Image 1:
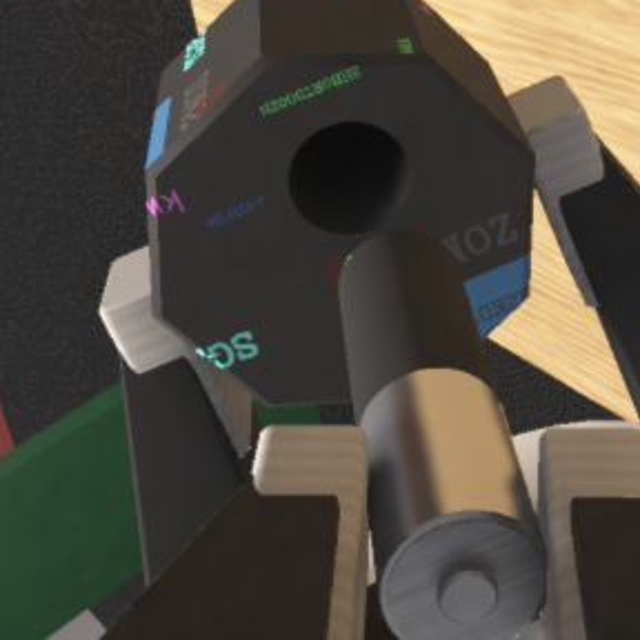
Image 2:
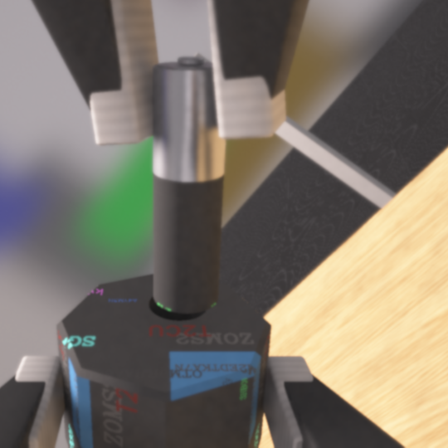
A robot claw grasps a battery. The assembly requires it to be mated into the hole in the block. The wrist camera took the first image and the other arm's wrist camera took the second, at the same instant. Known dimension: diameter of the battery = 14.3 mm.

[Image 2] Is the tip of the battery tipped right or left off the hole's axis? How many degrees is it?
0°

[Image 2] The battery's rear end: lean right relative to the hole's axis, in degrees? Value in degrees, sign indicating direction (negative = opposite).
0

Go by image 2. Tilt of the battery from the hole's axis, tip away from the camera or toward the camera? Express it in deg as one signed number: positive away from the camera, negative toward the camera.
0

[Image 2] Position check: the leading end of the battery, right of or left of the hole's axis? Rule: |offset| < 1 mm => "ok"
Right

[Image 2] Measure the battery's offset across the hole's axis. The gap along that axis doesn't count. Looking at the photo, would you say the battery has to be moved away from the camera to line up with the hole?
Yes

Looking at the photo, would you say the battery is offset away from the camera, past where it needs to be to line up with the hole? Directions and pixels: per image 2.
No
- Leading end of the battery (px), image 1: (399, 283)
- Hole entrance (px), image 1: (349, 178)
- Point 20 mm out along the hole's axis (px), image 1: (363, 258)
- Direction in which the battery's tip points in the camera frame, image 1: [-0.13, -0.27, 0.95]
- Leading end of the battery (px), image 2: (185, 297)
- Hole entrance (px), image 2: (178, 304)
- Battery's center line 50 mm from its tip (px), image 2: (190, 64)
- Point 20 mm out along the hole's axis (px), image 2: (179, 229)
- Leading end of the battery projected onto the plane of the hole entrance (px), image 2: (185, 329)
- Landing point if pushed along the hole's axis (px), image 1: (392, 249)
